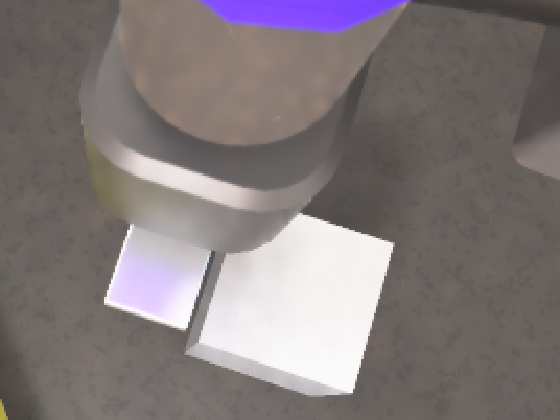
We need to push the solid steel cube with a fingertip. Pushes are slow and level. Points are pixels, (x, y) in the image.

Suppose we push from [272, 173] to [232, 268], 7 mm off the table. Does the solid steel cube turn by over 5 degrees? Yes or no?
Yes
